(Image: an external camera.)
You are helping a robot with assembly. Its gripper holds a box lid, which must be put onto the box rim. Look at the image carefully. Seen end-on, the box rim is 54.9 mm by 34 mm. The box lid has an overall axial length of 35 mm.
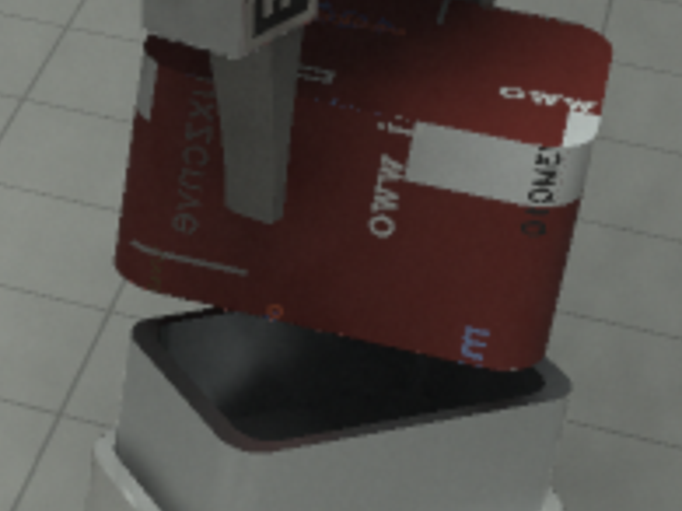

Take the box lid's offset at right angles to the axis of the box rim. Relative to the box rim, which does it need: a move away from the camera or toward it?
toward

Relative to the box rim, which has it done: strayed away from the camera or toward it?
away

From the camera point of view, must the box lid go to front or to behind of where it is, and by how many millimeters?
To front, 10.4 mm

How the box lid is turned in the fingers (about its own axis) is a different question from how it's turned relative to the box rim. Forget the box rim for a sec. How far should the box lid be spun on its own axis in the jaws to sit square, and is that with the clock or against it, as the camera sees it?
24 degrees with the clock

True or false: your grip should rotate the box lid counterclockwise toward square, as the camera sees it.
False

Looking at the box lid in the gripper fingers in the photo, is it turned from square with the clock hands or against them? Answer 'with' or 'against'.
against

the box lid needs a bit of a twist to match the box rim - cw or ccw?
ccw

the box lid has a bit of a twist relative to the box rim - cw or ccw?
cw

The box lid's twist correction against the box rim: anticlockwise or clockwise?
The twist correction is anticlockwise.

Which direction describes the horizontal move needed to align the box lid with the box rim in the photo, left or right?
Right
